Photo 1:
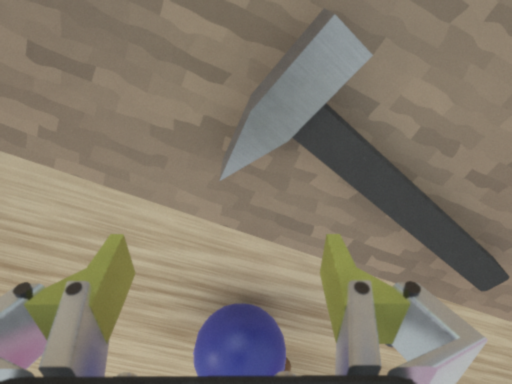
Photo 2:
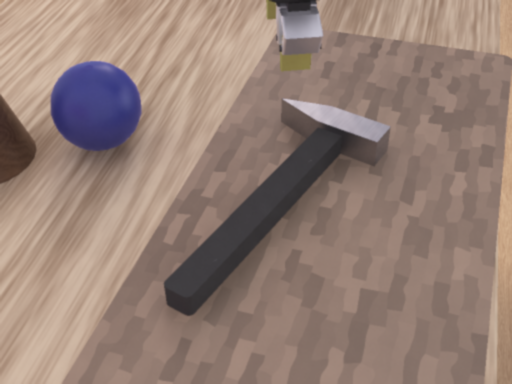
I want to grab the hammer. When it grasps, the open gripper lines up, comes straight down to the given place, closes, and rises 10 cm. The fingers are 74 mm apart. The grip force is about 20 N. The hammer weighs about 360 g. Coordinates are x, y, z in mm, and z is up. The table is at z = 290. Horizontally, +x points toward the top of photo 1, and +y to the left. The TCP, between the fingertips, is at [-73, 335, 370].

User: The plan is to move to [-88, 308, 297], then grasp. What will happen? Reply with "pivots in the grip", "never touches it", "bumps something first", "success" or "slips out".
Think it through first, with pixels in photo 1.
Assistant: Open fingertips: [219, 183] and [343, 183]
Their height above the table: 7 mm
Way in: a finger hits the hammer at [357, 190].
Answer: bumps something first

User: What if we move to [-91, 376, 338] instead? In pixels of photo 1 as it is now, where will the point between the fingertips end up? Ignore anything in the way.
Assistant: [150, 234]

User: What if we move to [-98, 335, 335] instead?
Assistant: [233, 240]

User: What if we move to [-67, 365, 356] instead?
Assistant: [153, 221]

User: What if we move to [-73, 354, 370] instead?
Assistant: [176, 255]
